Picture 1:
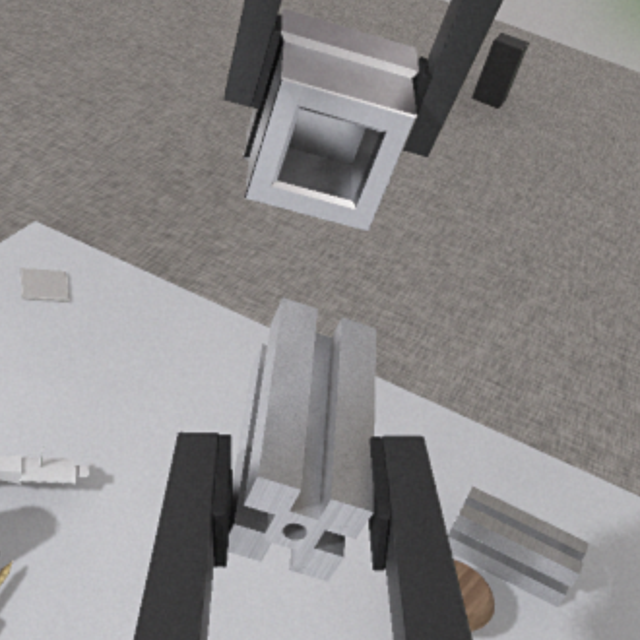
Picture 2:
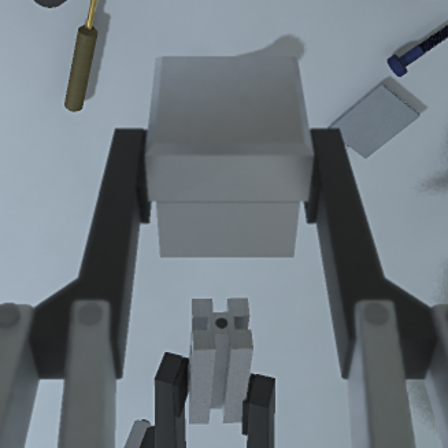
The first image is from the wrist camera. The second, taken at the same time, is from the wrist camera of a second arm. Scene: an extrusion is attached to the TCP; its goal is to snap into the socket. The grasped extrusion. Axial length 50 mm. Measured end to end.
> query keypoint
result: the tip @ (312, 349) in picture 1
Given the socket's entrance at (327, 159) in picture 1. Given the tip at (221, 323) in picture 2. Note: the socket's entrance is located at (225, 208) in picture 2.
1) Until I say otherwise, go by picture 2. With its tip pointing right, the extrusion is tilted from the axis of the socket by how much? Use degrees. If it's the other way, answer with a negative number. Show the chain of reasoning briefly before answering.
Tip at (221, 323)
30 mm back along its center line: (217, 370)
If it were straight, that would be at (220, 369)
The difference has a component of 3.9 px left
At about 2.7 px/mm, that's 3.9 / 2.7 = 1.4 mm
Its back end leans asin(1.4 / 30) = 3° that way, so its tip points right
Answer: 3
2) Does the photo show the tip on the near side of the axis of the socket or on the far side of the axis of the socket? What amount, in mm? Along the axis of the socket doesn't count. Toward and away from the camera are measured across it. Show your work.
Picture 2: tip at (221, 323), socket at (225, 208)
Picture 1: tip at (312, 349), socket at (327, 159)
Let g be the gap along the axis, d the offset away from picture 2's camera, and s the offset to the right in picture 2
s ≈ -0.8 mm
In picture 2 it looks 38.8 mm out along the axis: 0.67 g - 0.74 d = 38.8
In picture 1 it looks 38.0 mm out along the axis: 0.48 g + 0.84 d + 0.25 s = 38.0
Solving: g = 66.3 mm, d = 7.6 mm
Answer: far side, 7.6 mm
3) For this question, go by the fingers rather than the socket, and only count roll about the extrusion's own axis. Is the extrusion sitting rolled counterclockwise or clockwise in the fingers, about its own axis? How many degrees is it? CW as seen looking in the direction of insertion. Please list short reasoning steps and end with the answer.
Across its tip, its midline runs from (192, 323) to (250, 322)
Square in the fingers, that would run from (193, 315) to (249, 330)
So it's rolled about 19° clockwise
Answer: clockwise, 19°
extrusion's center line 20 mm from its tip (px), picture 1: (305, 414)
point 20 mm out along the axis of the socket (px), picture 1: (327, 201)
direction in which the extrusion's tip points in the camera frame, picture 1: [0.11, -0.67, 0.74]
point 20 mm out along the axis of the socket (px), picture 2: (225, 255)
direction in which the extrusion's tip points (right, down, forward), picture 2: [0.05, -0.78, -0.62]
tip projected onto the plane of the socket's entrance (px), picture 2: (223, 188)
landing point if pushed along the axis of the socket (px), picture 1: (316, 184)
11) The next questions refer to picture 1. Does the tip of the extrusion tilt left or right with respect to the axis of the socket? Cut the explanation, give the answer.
right
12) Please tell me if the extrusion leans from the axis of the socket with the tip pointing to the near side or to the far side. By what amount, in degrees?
far side, 1°
